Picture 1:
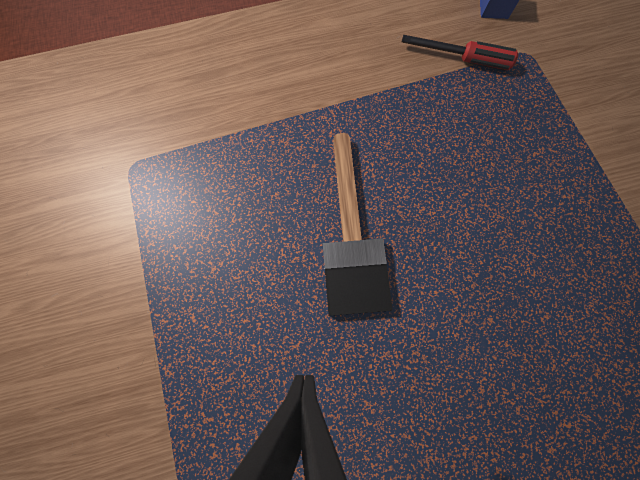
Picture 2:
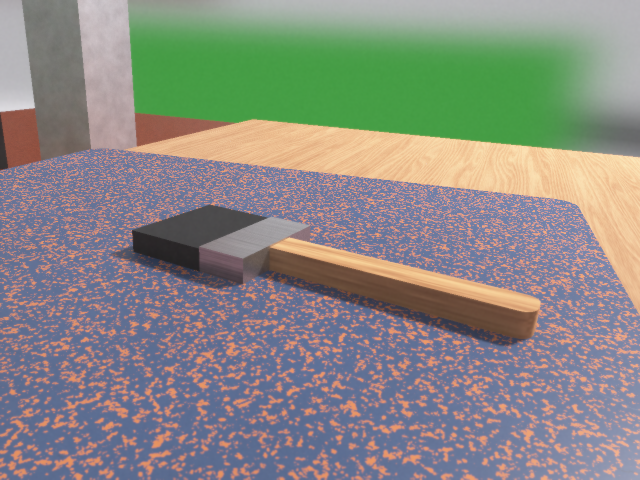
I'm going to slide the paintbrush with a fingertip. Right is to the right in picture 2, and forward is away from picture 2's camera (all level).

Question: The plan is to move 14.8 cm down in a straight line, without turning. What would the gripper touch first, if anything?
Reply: Nothing
